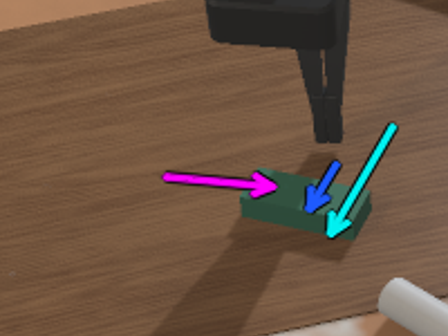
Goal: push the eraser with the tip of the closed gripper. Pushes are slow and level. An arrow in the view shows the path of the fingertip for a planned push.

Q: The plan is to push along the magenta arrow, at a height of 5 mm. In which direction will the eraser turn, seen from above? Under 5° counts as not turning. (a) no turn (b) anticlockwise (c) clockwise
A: c
